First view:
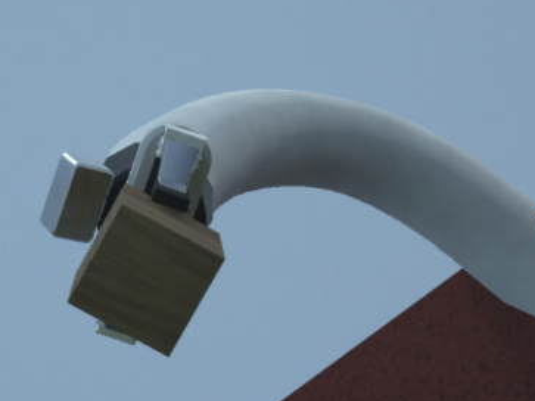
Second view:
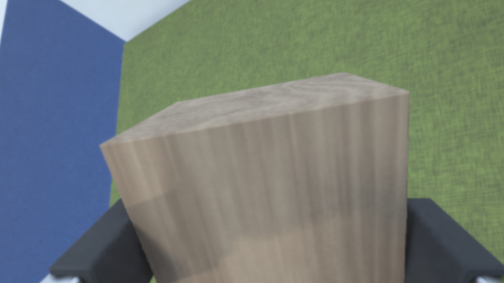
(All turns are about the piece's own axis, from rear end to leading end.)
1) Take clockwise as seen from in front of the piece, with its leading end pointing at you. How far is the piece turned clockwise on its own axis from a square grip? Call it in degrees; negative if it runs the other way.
10
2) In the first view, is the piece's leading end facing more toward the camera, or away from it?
toward
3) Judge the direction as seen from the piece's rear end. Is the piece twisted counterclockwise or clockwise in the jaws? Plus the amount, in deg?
10° counterclockwise
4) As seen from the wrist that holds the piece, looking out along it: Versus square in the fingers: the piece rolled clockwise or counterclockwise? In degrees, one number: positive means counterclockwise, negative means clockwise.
10
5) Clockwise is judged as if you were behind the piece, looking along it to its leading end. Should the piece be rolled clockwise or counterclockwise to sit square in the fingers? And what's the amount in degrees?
10° clockwise
